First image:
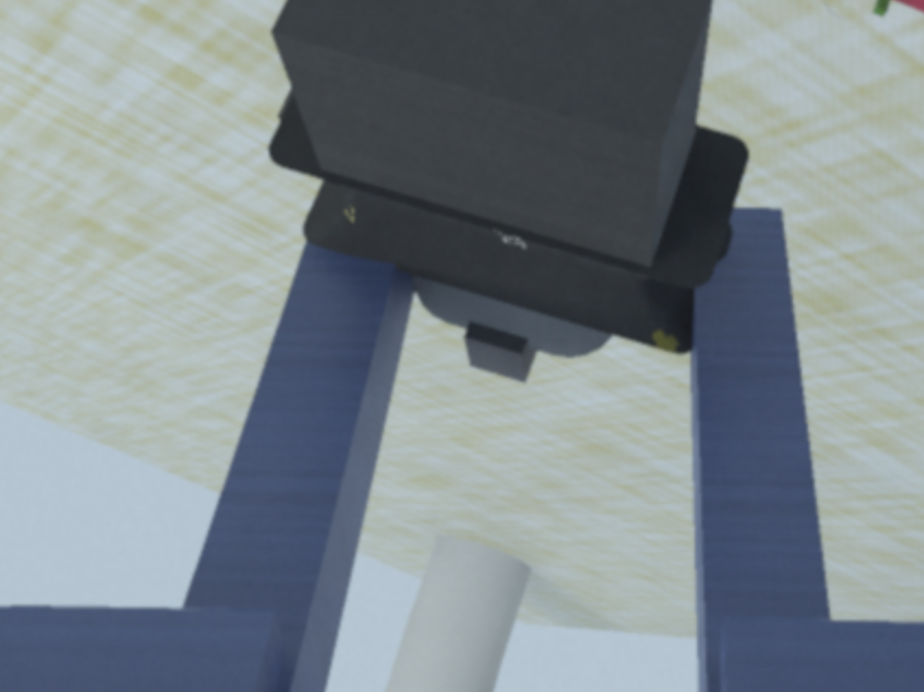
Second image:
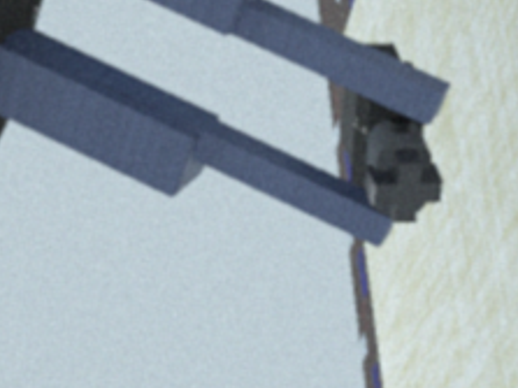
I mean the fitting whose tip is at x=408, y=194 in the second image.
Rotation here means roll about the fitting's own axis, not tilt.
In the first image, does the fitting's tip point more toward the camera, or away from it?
Away

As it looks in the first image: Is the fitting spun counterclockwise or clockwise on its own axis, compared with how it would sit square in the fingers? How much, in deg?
16.1° clockwise

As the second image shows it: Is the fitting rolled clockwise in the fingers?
No

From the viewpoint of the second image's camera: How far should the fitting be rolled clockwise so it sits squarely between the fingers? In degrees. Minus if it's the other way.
16.1

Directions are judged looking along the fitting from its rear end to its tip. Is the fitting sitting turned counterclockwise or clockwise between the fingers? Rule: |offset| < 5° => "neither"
Clockwise
